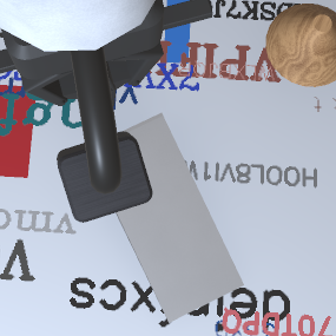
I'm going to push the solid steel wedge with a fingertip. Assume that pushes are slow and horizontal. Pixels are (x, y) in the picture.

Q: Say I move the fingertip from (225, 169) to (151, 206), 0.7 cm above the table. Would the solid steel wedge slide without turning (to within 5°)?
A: No.
